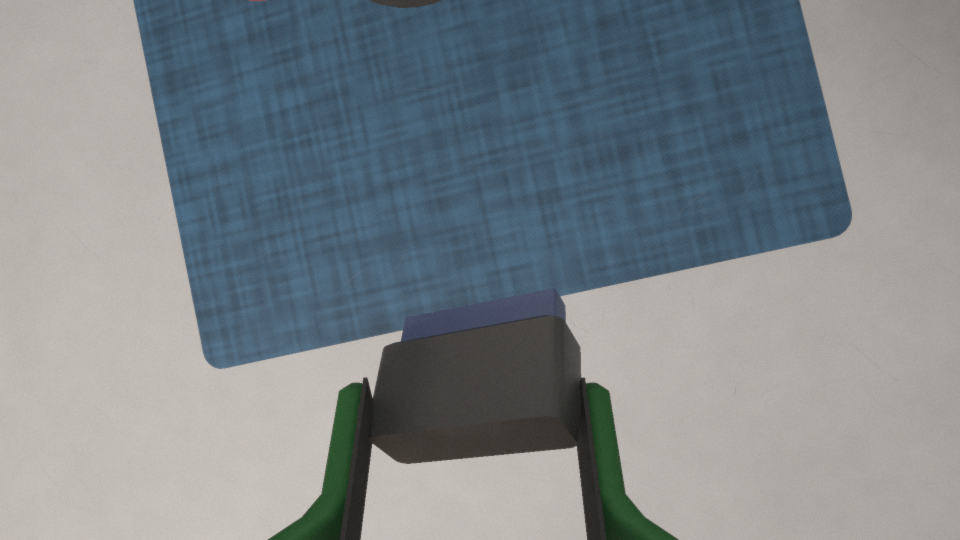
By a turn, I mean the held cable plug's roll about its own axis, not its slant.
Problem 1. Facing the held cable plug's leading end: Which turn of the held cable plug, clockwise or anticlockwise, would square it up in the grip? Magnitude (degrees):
Anticlockwise, 25°

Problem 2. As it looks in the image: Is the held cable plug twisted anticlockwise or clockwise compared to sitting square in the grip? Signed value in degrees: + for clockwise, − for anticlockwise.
-25
